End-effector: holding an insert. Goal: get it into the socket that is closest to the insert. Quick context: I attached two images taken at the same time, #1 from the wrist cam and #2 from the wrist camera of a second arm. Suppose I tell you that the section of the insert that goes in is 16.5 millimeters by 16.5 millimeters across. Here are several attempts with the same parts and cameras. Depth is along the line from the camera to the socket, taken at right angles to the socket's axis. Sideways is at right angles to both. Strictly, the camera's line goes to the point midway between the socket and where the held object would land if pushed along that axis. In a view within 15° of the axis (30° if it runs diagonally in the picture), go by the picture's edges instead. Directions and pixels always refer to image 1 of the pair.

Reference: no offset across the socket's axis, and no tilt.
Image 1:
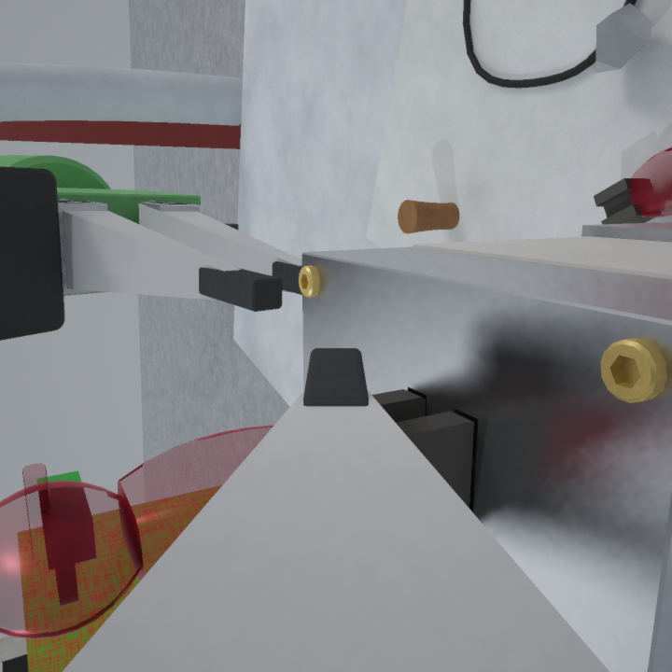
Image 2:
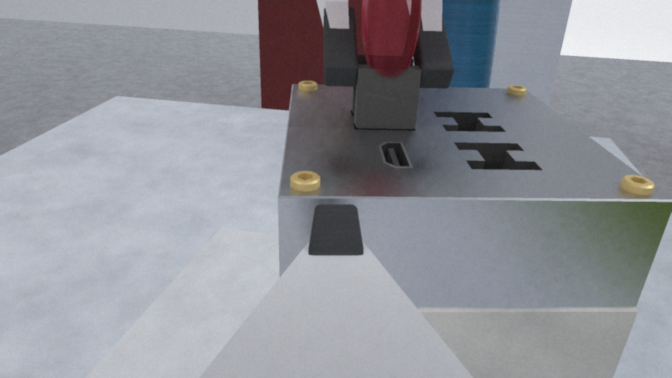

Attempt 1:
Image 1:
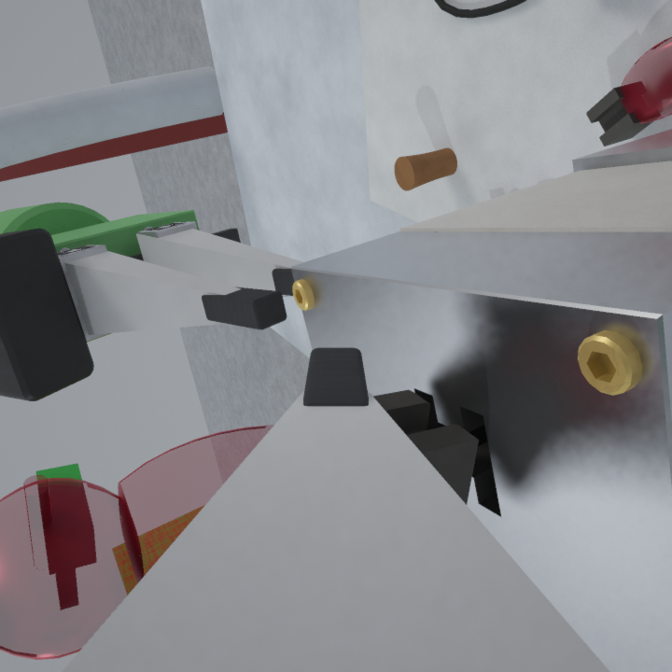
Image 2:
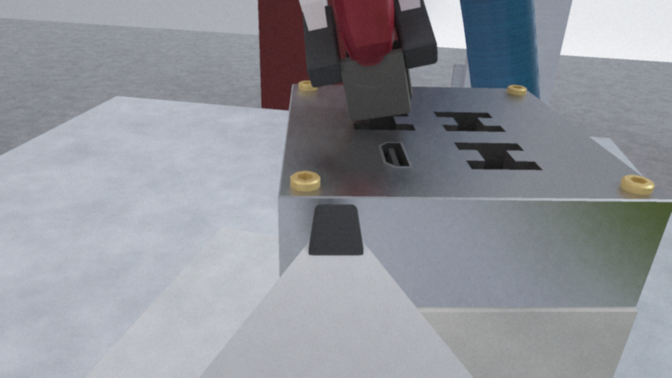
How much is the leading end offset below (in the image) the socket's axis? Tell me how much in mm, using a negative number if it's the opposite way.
0.1

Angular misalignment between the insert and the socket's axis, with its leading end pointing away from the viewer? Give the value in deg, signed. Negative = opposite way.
8

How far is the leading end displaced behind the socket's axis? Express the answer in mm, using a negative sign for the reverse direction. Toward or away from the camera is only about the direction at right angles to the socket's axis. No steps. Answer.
0.1

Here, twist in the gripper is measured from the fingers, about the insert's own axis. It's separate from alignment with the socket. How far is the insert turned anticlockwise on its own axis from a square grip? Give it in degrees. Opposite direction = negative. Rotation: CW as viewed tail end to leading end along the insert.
-9
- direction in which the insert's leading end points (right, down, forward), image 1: [0.88, -0.11, 0.47]

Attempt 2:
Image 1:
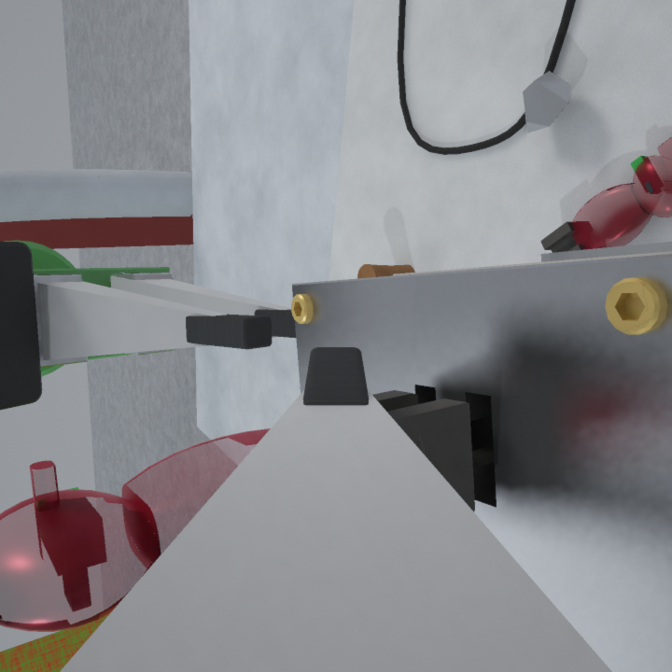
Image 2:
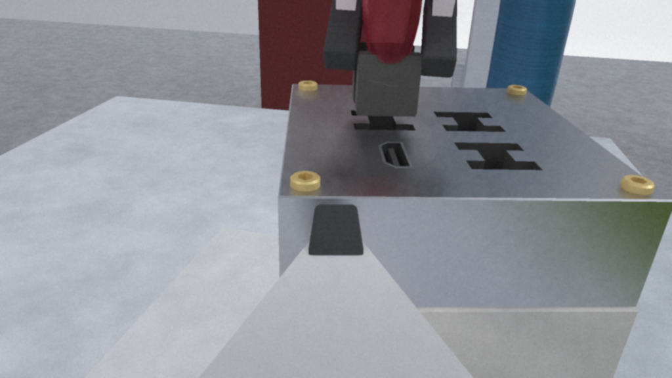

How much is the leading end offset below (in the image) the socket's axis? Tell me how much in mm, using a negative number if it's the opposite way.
0.0

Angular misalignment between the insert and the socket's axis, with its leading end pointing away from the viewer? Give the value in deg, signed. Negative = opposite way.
0

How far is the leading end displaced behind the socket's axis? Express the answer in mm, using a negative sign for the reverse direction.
0.0

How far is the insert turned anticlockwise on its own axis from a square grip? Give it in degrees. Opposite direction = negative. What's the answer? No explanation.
9
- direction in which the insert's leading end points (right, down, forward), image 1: [0.83, -0.11, 0.54]

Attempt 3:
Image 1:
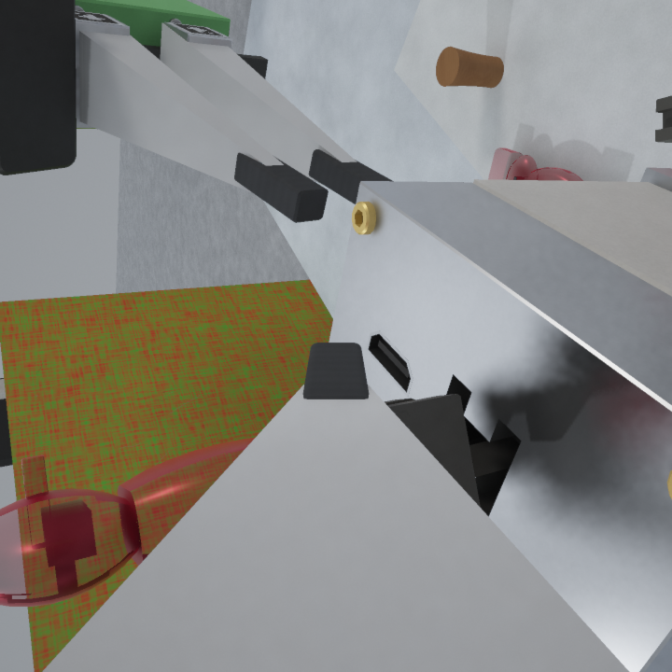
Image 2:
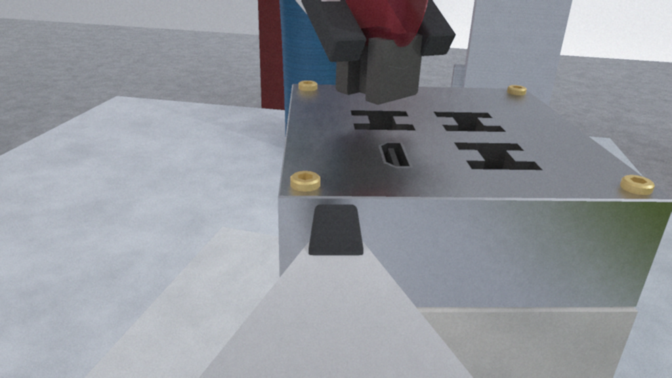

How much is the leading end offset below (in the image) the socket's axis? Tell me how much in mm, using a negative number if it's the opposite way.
-0.7

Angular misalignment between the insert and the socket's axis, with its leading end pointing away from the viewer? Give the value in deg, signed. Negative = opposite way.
0

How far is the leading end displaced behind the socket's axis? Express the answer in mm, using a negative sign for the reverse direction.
-2.0

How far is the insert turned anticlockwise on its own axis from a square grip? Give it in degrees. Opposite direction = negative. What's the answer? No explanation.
20
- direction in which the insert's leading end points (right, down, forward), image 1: [0.88, -0.11, 0.47]

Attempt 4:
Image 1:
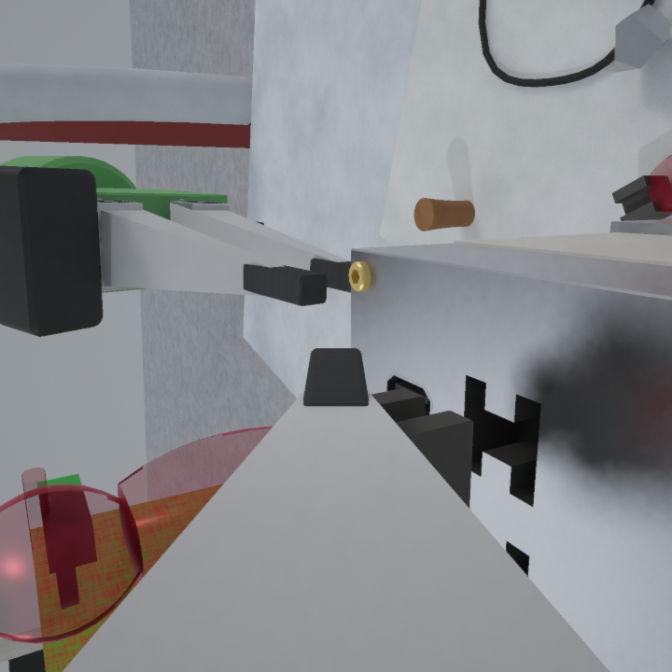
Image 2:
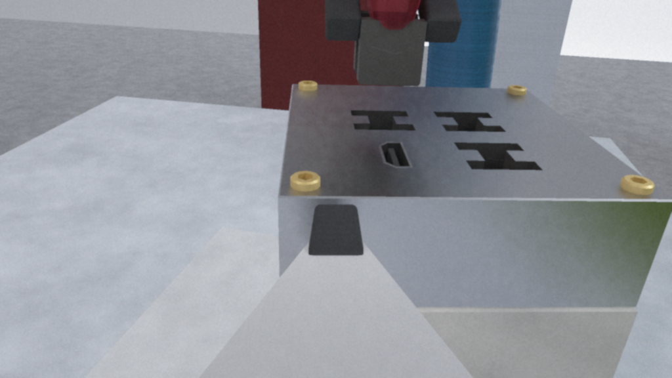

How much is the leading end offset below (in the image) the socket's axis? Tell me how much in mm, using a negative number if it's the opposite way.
0.0

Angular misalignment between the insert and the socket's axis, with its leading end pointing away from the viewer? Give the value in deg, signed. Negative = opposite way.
0

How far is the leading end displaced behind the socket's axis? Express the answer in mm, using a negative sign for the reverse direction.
0.0

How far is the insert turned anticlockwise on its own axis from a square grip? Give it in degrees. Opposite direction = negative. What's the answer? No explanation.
0
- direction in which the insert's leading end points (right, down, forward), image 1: [0.88, -0.12, 0.46]

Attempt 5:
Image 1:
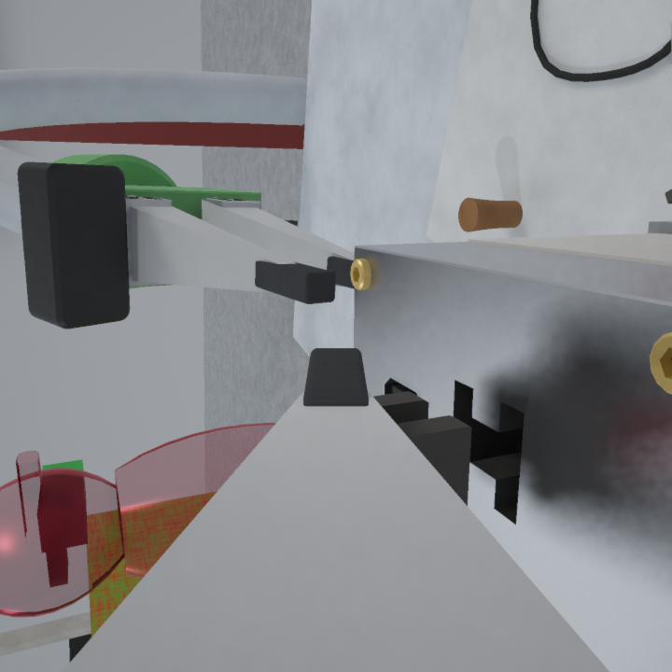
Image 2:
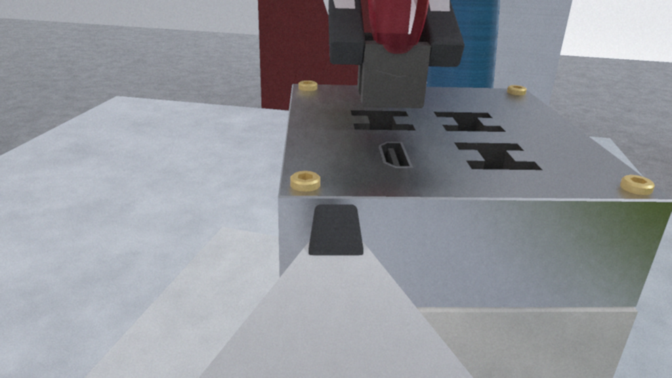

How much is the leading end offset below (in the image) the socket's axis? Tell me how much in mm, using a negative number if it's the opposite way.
0.3

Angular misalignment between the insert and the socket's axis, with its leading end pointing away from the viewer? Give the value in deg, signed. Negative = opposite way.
0

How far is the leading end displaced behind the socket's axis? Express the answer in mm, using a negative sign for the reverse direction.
2.2

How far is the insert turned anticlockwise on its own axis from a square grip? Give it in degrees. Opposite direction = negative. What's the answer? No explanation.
0
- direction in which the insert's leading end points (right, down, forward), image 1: [0.92, -0.09, 0.38]
